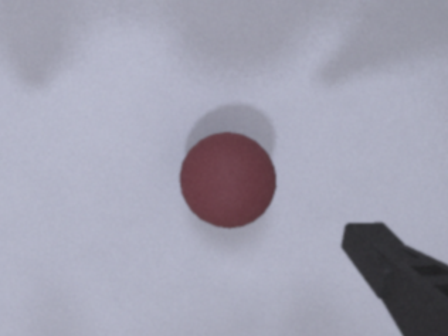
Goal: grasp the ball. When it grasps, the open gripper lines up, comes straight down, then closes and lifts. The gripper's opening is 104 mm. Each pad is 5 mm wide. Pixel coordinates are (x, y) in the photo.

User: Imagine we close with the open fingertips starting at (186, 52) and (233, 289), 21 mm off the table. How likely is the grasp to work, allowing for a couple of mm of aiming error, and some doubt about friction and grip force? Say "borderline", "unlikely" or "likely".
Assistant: likely
